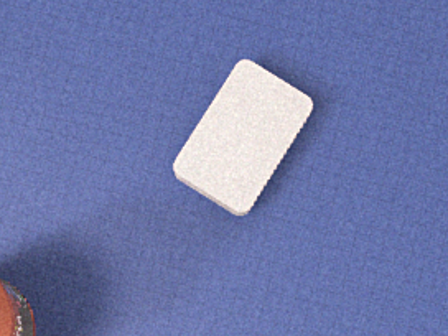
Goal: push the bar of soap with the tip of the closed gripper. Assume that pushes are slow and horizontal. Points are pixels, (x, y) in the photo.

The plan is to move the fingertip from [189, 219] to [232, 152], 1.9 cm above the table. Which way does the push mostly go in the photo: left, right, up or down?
up

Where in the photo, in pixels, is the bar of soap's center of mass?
[242, 138]

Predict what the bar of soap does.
It slides along with almost no turn.
